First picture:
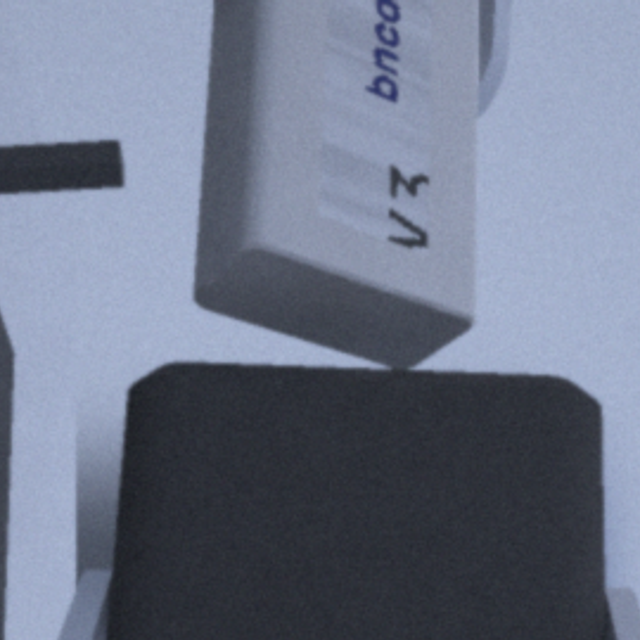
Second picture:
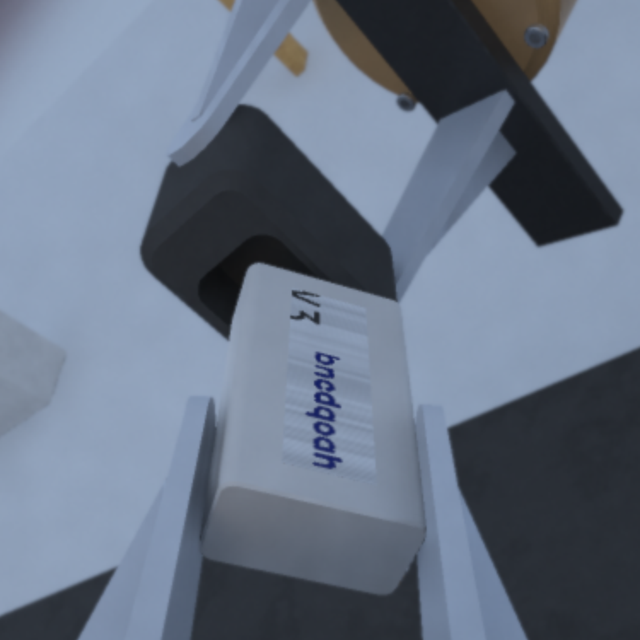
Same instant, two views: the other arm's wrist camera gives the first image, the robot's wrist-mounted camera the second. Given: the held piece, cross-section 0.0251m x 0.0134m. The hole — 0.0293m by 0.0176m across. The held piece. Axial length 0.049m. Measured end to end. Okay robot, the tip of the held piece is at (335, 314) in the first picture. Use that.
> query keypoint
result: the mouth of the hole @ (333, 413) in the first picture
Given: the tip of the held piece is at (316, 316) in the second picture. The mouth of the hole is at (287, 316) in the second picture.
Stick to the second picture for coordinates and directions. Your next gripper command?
Roll the held piece 30 degrees clockwise, as seen from its back end. Move the held piece 4.7 mm to the left and 4.8 mm further from the camera. Then slide it straight in.
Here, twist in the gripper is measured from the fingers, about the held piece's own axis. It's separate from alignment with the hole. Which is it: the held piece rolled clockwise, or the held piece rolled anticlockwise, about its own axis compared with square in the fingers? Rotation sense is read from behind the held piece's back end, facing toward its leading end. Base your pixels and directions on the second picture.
Clockwise
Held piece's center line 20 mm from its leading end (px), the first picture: (343, 131)
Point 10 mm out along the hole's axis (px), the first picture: (336, 321)
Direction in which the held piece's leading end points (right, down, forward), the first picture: [-0.03, 0.97, -0.24]
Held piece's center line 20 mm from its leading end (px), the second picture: (314, 393)
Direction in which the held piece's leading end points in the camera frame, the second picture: [0.00, -0.65, 0.76]
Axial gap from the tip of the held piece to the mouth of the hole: 7.1 mm
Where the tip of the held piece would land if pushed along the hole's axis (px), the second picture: (316, 292)
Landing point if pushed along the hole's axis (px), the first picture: (333, 383)
